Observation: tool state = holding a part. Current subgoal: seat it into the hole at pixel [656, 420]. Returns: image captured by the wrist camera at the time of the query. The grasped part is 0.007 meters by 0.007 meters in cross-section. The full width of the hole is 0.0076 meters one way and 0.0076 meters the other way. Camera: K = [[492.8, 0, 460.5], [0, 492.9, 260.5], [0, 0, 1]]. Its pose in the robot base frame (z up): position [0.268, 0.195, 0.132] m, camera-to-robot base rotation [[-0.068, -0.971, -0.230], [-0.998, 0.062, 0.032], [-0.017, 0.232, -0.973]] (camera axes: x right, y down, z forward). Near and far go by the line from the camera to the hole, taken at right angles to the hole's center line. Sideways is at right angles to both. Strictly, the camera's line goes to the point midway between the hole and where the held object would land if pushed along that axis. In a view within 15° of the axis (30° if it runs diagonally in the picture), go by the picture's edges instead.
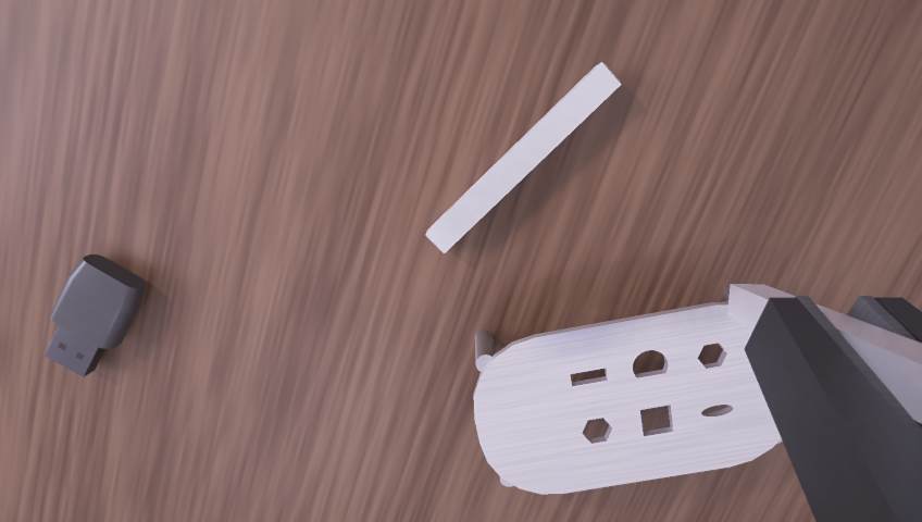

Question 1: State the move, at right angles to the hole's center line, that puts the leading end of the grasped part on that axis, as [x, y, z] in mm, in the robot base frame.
[-34.2, 14.8, 0.0]

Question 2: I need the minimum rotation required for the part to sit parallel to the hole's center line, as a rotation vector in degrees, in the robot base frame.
[2, -4, 0]

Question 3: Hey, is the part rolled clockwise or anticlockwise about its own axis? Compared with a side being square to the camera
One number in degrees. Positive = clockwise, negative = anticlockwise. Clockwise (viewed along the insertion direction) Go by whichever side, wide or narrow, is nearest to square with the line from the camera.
-24

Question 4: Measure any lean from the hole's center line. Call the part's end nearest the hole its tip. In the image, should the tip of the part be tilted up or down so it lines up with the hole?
up

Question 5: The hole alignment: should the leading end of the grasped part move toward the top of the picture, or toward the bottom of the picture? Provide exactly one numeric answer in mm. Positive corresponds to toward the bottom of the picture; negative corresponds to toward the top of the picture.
34

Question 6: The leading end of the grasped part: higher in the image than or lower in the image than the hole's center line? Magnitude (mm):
34 mm higher

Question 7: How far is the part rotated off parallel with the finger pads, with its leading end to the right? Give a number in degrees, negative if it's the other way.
3

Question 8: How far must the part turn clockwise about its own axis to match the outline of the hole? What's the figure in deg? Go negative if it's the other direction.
-11

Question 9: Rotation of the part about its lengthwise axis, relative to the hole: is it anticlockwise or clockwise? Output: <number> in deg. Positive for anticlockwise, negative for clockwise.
-11

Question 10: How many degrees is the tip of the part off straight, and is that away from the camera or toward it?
4°, away from the camera

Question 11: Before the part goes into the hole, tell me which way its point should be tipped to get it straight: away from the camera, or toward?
Toward

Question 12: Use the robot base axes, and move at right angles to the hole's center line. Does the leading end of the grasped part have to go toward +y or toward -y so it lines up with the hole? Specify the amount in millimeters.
15 mm +y

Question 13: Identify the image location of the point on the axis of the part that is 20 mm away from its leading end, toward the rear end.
(802, 325)

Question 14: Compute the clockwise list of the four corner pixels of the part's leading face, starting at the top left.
(731, 285), (760, 285), (757, 313), (728, 312)

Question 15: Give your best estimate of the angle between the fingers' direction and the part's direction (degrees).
28

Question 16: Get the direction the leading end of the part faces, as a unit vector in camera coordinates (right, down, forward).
[0.05, -0.16, 0.99]

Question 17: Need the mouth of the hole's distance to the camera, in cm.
14.0 cm

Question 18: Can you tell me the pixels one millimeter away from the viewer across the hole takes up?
3.6

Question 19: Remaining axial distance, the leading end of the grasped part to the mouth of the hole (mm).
9 mm

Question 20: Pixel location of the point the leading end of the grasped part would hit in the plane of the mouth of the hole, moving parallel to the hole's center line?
(723, 287)

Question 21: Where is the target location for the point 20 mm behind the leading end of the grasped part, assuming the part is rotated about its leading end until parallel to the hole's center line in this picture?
(804, 333)
